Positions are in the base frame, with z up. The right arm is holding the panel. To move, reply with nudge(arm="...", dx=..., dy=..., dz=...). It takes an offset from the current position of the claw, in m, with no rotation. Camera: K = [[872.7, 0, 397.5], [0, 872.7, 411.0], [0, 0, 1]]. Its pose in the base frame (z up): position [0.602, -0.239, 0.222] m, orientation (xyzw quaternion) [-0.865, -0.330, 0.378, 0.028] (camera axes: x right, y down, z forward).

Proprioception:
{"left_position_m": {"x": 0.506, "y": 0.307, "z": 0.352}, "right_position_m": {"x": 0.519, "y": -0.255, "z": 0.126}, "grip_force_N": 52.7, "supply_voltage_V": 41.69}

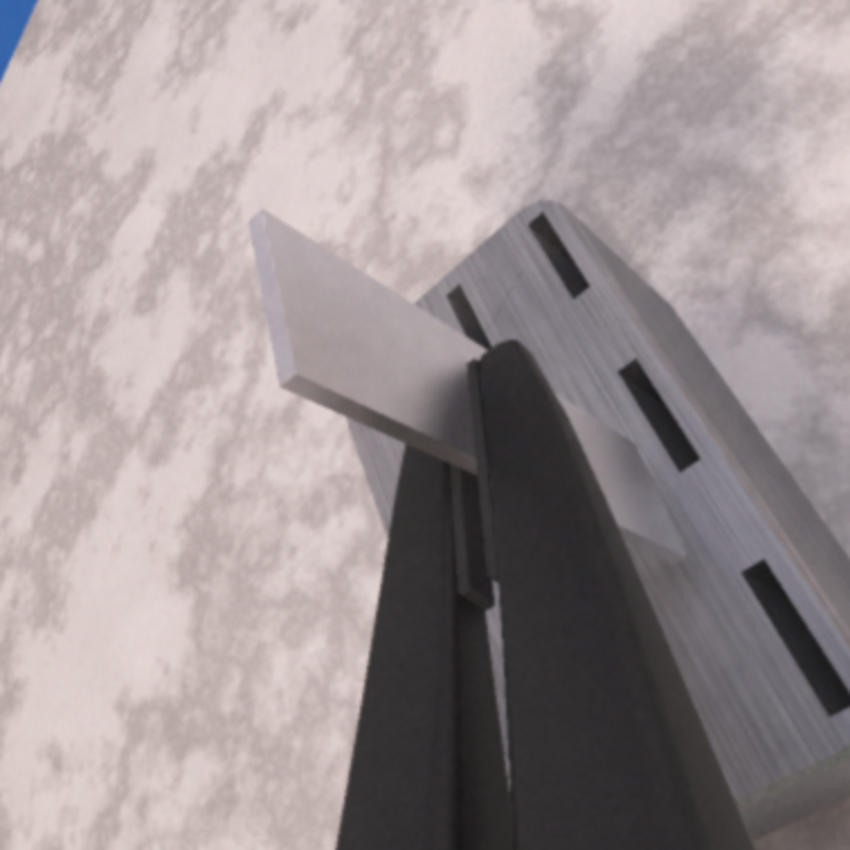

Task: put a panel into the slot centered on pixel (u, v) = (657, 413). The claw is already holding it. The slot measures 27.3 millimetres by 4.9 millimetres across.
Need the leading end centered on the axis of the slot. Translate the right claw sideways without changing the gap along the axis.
nudge(arm="right", dx=-0.016, dy=0.013, dz=0.000)

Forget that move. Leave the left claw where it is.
nudge(arm="left", dx=0.000, dy=0.000, dz=0.000)
